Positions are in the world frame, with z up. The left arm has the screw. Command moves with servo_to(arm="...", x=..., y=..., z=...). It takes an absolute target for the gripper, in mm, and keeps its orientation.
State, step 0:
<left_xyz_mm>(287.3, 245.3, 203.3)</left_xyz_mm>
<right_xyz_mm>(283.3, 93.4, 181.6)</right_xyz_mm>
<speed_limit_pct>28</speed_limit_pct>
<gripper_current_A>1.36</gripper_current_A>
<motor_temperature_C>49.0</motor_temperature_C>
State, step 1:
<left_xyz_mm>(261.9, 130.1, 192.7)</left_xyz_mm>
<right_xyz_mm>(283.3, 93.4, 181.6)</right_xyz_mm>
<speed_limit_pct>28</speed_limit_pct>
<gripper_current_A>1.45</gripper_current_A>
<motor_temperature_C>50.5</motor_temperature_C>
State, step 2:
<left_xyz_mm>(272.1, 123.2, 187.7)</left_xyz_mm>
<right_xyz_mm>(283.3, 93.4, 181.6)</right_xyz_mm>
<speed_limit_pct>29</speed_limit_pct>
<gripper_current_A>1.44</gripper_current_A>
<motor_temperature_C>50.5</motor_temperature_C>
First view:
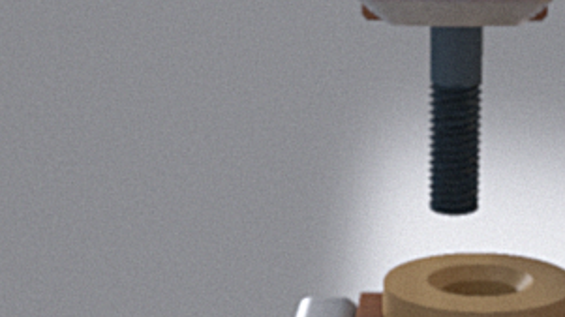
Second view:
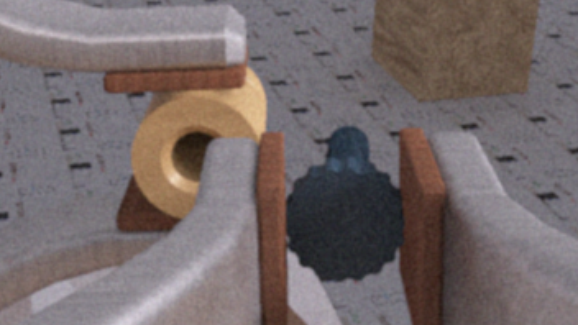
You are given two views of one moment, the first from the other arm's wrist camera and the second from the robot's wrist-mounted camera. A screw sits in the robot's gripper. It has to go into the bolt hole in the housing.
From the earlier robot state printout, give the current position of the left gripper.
(272.1, 123.2, 187.7)
